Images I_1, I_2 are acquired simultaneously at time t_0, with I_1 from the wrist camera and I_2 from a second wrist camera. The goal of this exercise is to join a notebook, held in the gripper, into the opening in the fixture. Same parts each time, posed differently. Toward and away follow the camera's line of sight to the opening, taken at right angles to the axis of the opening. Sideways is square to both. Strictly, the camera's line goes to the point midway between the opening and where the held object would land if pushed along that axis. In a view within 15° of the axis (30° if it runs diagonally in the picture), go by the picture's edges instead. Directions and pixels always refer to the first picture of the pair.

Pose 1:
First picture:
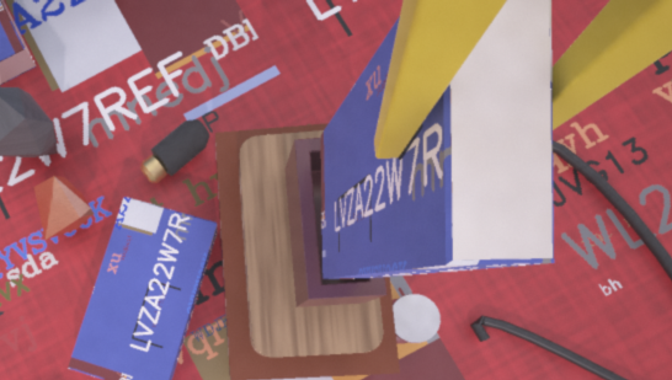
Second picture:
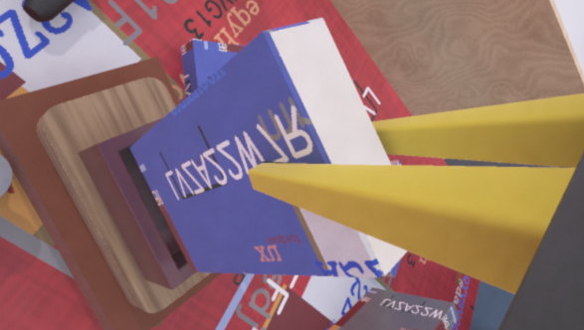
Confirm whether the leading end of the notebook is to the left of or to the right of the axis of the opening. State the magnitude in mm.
left, 0.4 mm

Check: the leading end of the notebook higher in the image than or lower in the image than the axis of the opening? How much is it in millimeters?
0.0 mm

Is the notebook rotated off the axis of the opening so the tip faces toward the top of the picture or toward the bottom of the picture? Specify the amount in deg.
up, 7°
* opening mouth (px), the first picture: [339, 214]

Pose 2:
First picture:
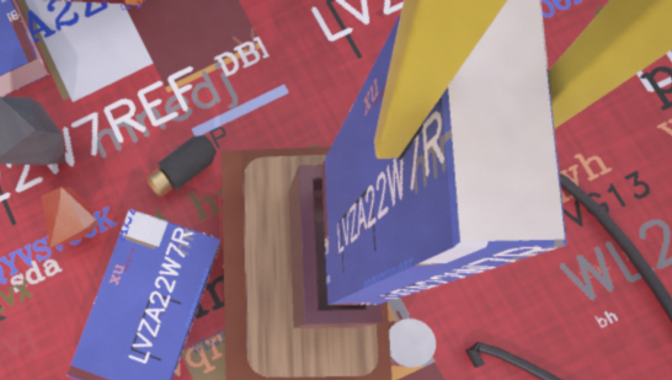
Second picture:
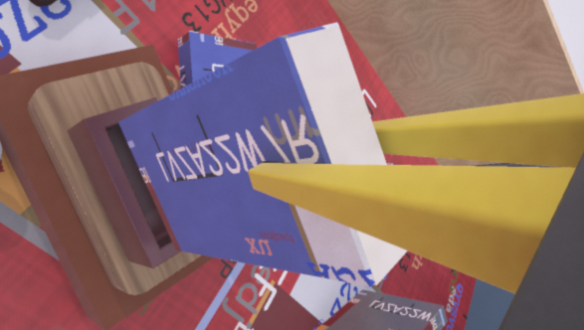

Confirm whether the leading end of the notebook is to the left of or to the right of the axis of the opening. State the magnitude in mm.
0.0 mm

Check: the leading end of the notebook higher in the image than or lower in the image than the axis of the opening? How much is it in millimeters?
0.0 mm

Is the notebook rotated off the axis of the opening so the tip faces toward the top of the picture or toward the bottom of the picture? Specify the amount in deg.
0°
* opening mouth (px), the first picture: [339, 242]

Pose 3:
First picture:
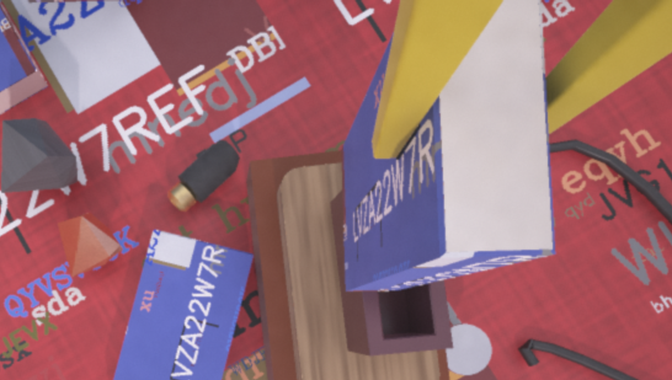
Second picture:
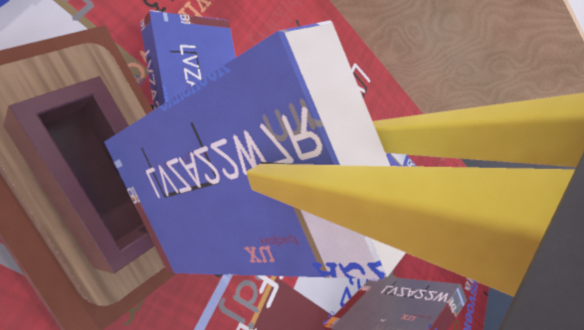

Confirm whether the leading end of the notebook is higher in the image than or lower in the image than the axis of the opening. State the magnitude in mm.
higher, 24.4 mm

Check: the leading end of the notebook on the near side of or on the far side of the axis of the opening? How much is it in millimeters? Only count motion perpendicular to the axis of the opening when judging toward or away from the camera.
near side, 3.9 mm

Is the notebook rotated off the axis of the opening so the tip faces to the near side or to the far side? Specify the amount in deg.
far side, 5°
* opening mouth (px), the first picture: [400, 263]

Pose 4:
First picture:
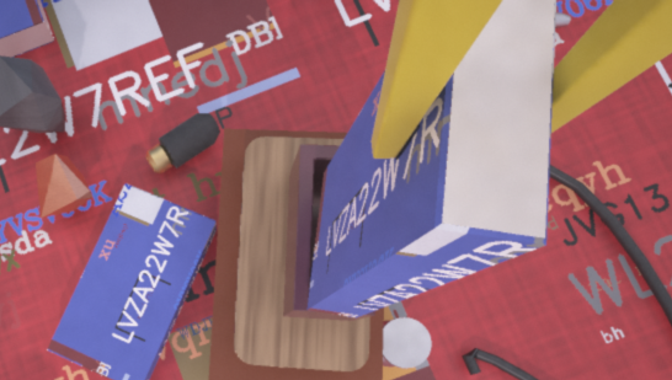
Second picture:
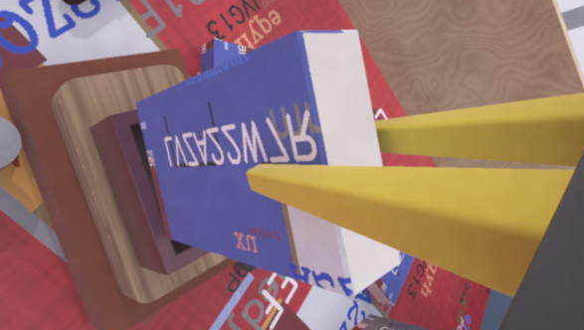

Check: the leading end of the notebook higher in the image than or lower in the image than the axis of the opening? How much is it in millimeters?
lower, 8.9 mm

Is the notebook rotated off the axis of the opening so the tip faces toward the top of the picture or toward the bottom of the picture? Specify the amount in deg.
down, 3°
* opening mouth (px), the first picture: [336, 227]

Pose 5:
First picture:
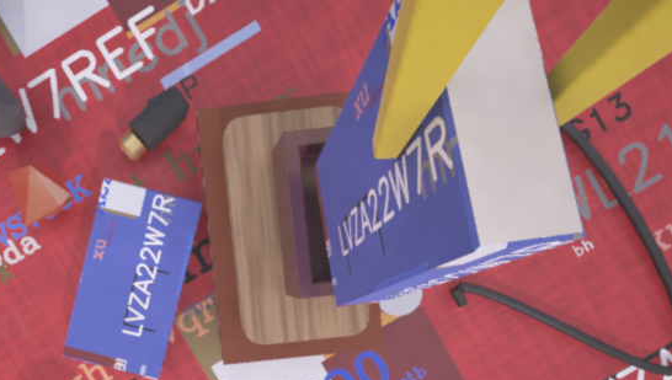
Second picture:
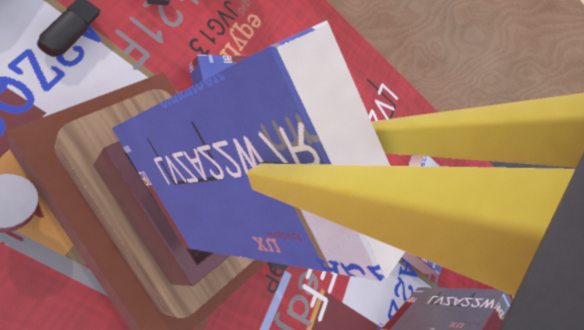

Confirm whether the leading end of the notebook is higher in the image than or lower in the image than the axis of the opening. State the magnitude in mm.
lower, 12.5 mm

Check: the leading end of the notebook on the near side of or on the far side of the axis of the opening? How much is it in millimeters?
far side, 1.5 mm
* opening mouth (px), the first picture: [329, 212]

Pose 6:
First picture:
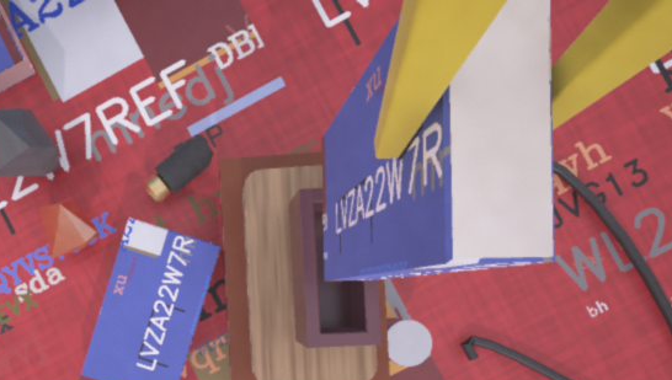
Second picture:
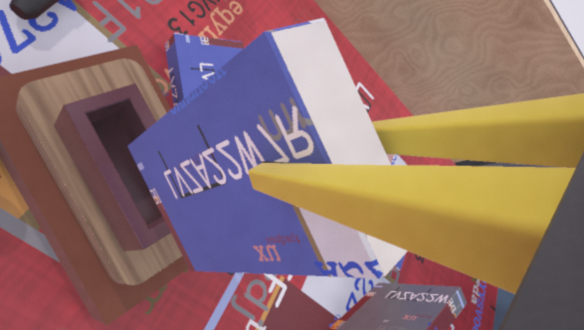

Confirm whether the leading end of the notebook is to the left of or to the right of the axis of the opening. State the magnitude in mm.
left, 2.3 mm

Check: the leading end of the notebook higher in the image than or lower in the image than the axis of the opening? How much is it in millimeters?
higher, 24.9 mm

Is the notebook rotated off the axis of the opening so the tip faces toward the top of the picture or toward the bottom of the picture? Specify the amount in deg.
0°
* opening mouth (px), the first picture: [340, 266]
